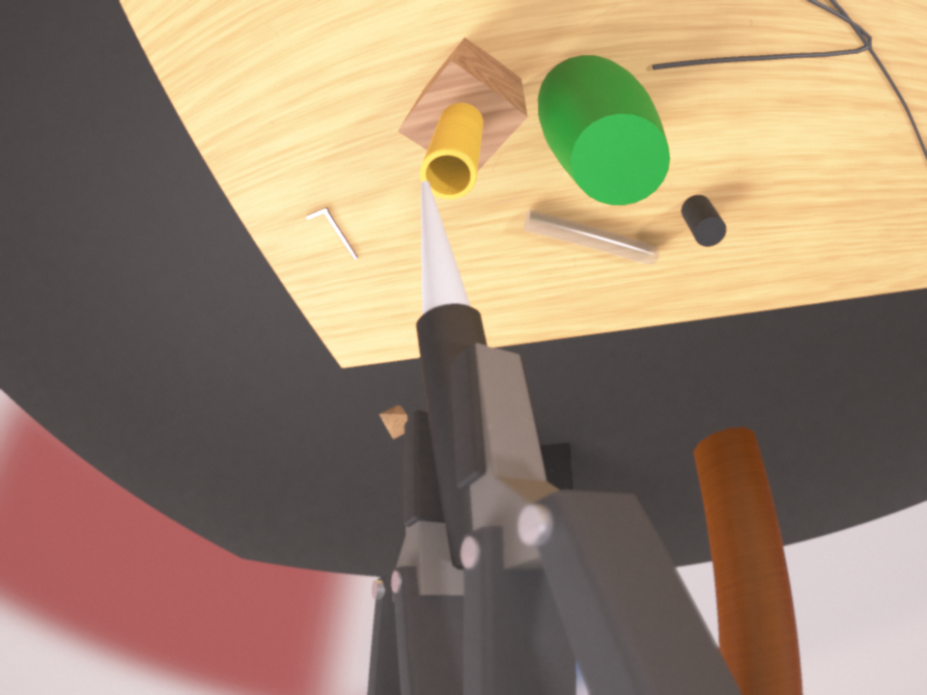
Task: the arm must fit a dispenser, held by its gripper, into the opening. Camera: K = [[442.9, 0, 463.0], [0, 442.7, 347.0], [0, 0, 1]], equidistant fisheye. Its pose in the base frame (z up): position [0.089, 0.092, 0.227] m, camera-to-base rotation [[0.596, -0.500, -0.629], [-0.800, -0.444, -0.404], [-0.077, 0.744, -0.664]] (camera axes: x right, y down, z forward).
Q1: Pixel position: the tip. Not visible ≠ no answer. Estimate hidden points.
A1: [425, 183]
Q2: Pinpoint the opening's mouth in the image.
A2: [448, 175]
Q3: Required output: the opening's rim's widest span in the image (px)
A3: 46 px
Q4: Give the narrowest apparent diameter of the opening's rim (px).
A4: 40 px
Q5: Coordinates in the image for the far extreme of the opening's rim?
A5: [442, 194]
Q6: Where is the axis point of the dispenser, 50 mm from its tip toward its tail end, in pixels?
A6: [452, 342]
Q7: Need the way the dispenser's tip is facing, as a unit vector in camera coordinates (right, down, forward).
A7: [-0.17, -0.89, 0.42]
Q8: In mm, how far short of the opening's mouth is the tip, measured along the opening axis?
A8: 4 mm
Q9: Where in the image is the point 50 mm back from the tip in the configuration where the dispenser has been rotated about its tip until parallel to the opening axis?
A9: [388, 302]
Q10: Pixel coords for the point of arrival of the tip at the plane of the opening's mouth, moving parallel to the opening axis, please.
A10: [427, 177]
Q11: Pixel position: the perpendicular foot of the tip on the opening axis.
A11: [446, 181]
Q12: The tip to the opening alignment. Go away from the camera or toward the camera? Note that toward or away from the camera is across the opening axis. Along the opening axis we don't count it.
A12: Toward
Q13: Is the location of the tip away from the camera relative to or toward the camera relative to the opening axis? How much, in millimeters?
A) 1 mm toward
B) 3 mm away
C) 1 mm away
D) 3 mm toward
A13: B
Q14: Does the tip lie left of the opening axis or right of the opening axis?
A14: Left
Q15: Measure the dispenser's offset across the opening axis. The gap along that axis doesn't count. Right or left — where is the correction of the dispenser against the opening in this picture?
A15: Right
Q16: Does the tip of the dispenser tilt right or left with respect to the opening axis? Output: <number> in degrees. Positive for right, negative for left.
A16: -18
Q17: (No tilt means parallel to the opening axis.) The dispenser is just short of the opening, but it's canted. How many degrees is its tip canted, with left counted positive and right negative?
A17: +18°
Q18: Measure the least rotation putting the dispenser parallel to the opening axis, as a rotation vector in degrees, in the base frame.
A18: [-21, 5, 0]
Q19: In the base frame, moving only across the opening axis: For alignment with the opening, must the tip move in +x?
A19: Yes
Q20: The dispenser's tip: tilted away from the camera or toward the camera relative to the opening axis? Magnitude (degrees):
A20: Toward, 13 degrees
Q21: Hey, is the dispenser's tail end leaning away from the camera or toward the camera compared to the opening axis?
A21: Away
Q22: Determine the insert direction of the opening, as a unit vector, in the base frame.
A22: [0.00, 0.00, -1.00]
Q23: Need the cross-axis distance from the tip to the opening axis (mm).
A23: 6 mm
